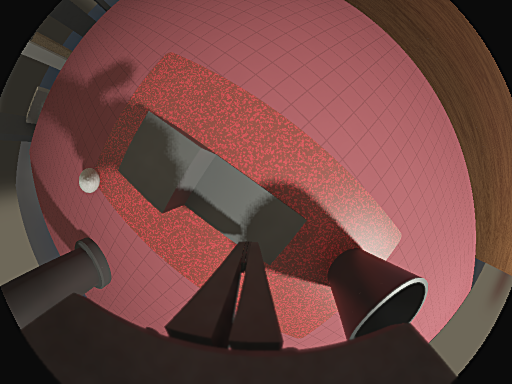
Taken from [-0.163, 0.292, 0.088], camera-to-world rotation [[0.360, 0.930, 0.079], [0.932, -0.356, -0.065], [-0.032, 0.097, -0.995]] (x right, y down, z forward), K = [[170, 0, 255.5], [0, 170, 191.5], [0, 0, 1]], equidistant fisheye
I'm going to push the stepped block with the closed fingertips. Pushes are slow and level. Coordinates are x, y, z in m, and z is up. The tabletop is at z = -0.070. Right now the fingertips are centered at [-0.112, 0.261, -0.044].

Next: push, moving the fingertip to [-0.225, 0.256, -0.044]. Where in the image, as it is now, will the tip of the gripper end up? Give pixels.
[194, 124]

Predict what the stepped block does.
It slides, and turns counterclockwise by about 30° (seen from above).
